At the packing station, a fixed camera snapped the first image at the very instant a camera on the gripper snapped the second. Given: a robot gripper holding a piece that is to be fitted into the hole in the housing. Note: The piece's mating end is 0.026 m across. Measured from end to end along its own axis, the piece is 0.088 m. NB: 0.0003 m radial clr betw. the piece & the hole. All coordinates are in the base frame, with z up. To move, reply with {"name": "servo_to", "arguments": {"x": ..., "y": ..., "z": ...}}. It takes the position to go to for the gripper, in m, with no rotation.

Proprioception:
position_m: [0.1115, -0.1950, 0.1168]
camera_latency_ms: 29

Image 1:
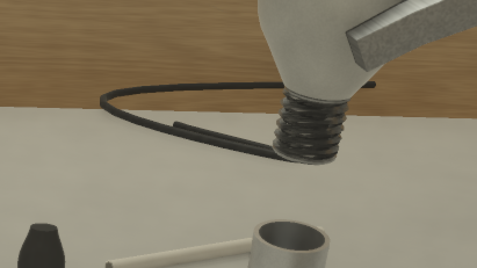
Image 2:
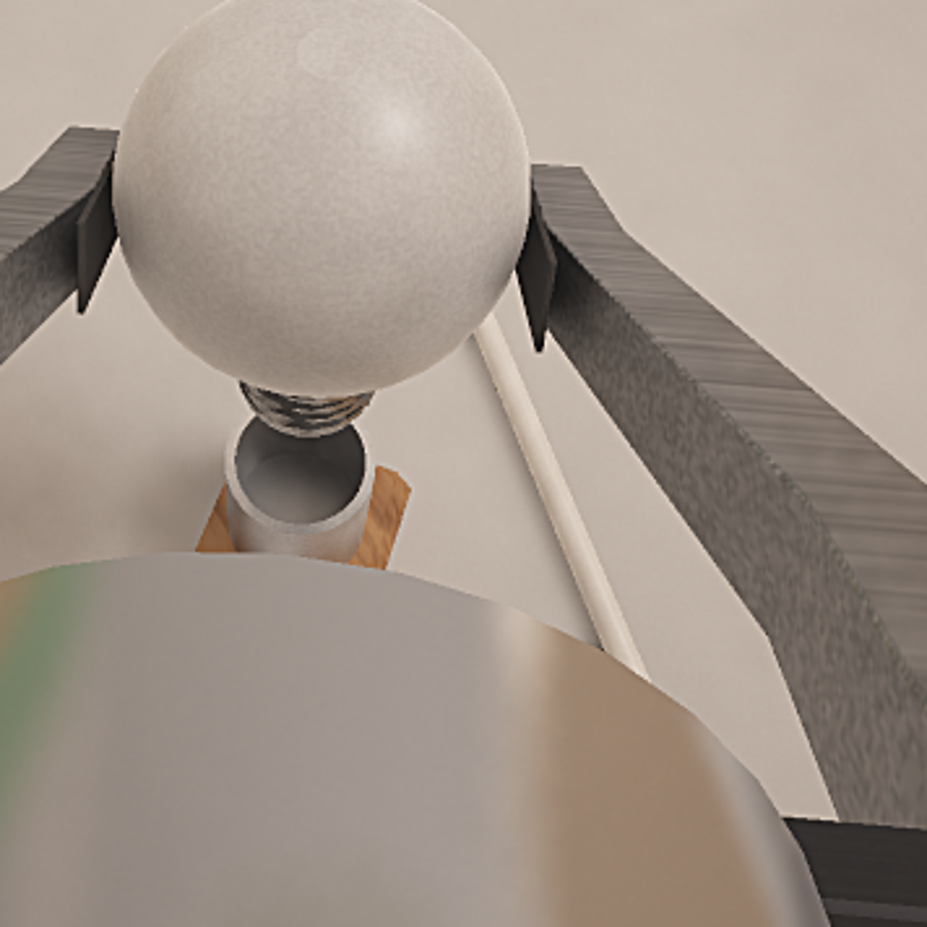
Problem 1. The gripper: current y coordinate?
-0.1950 m
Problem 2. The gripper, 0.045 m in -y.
{"name": "servo_to", "arguments": {"x": 0.1115, "y": -0.2400, "z": 0.1168}}
